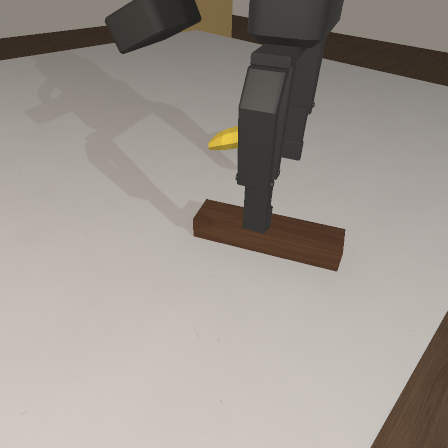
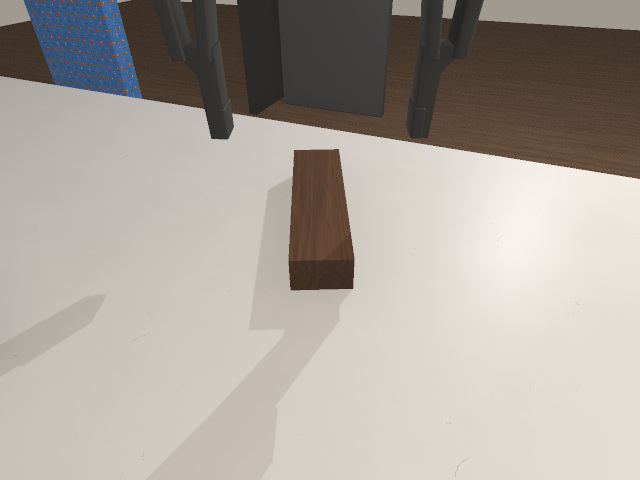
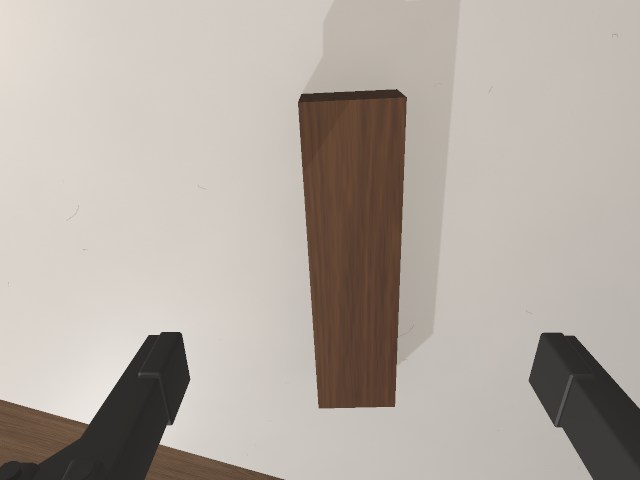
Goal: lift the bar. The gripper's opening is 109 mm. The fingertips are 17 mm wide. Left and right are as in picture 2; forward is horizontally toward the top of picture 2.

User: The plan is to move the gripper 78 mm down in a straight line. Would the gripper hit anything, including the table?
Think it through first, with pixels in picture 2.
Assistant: Path of the gripper's tip: (319, 132) to (320, 234)
Height above the table: 65 mm to -13 mm
After 65 mm, a finger hits the table at (244, 212).
Answer: Yes
